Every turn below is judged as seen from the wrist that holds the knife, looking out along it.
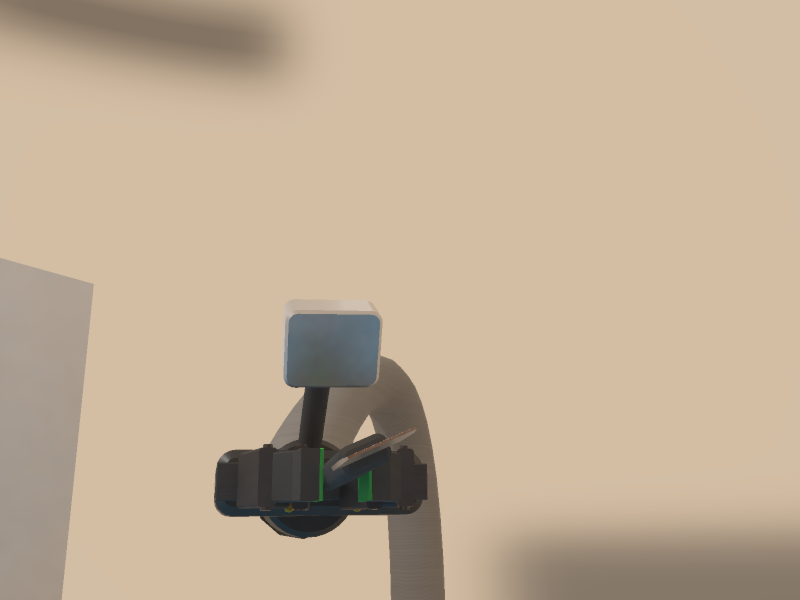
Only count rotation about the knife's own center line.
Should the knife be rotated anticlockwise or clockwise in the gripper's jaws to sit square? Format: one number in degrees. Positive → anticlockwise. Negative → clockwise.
24
